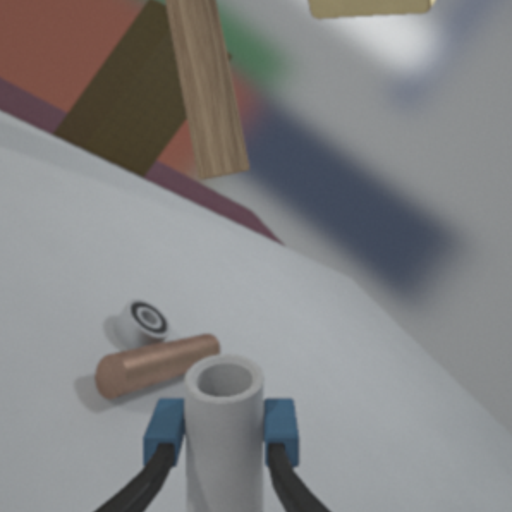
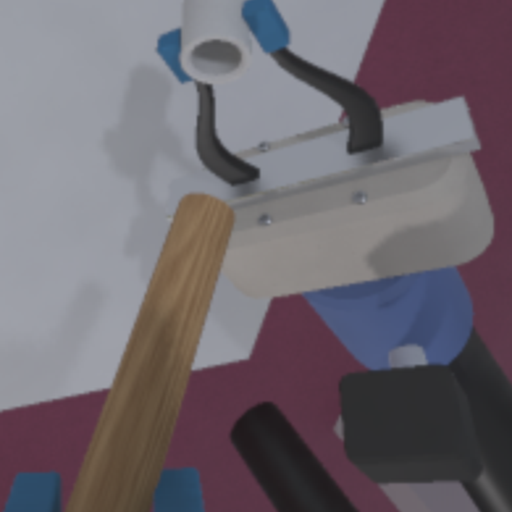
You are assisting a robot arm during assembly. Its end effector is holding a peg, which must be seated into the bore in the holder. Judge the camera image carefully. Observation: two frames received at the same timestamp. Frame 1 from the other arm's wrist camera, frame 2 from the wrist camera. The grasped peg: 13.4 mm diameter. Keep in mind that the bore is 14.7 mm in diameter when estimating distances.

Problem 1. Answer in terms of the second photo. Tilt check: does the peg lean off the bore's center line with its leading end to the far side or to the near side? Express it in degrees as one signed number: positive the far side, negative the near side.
3.6
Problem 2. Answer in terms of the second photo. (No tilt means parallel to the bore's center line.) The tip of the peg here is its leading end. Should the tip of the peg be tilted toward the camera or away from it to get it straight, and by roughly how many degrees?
Toward the camera, 3.6°
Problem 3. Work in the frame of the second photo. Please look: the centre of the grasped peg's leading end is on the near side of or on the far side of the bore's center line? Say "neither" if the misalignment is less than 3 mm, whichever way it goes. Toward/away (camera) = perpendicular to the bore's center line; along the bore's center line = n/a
Near side
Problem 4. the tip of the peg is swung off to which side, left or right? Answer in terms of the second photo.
right
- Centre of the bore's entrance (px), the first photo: (224, 375)
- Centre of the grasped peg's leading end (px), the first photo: (224, 174)
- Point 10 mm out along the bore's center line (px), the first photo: (224, 338)
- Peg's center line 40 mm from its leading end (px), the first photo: (196, 28)
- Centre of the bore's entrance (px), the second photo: (216, 61)
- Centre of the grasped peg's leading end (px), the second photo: (206, 211)
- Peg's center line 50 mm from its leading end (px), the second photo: (134, 431)
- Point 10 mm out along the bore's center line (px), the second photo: (216, 86)
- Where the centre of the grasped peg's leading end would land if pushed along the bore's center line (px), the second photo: (208, 51)
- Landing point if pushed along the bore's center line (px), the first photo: (225, 365)
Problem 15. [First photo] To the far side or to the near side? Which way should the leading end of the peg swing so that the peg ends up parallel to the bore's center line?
Far side
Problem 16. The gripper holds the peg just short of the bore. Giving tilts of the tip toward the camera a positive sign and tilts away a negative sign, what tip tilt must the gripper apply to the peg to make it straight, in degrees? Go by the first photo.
-11.0°
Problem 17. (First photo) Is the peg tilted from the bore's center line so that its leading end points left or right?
Right
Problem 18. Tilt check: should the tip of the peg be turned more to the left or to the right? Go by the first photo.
left
